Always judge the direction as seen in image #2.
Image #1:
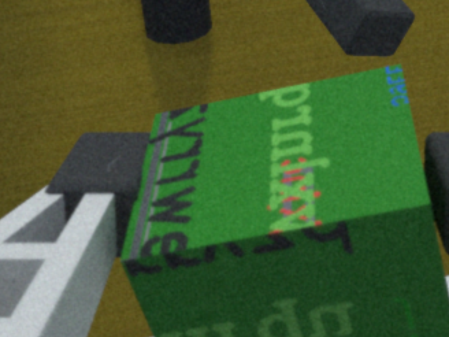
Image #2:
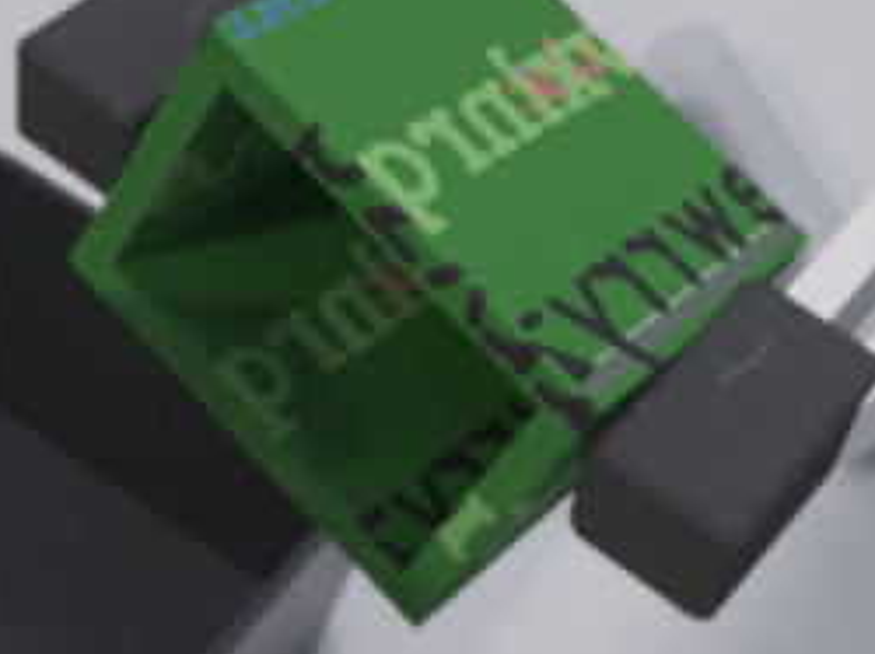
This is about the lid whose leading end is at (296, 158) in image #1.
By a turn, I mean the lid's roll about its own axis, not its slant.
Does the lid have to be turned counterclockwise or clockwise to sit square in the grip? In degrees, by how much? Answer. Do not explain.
counterclockwise, 14°
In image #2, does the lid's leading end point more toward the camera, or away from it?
toward
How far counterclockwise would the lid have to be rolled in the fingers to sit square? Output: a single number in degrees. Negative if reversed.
+14
